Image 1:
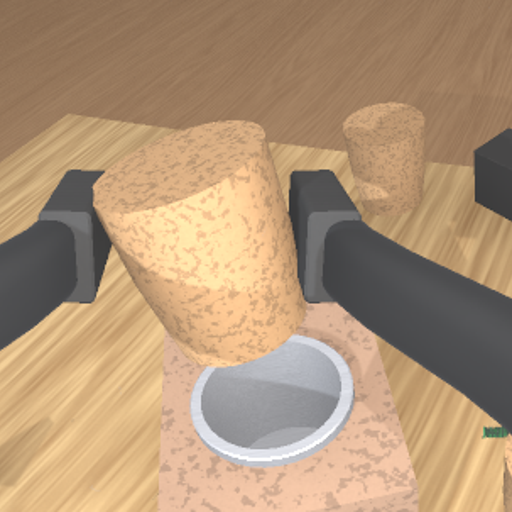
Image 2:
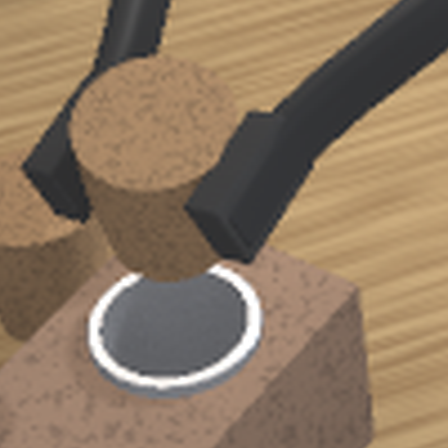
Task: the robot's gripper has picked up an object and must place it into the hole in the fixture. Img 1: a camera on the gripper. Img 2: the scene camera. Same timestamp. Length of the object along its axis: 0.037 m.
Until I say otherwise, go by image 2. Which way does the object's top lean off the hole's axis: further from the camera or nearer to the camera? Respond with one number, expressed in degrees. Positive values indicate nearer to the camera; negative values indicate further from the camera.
10.9
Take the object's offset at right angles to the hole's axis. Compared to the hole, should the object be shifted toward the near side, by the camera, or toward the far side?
Toward the near side, 1 mm.
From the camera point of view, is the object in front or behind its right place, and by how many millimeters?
Behind, 1 mm
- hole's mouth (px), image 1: [270, 391]
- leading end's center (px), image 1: [241, 321]
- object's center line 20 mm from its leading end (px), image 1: [207, 240]
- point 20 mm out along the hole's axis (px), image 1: [254, 333]
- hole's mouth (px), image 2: [174, 322]
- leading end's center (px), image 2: [173, 228]
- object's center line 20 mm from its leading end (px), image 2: [162, 171]
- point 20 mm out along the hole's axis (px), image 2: [163, 255]
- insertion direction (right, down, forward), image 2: [0.05, 0.81, 0.59]
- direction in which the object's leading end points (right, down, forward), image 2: [0.02, 0.68, 0.73]
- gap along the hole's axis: 27 mm
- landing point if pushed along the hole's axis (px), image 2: [187, 317]
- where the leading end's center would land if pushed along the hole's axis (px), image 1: [264, 401]
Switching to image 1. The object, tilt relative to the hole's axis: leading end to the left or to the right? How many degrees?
6.0° right
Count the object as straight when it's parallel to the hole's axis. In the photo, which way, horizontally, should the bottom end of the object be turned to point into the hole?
Left
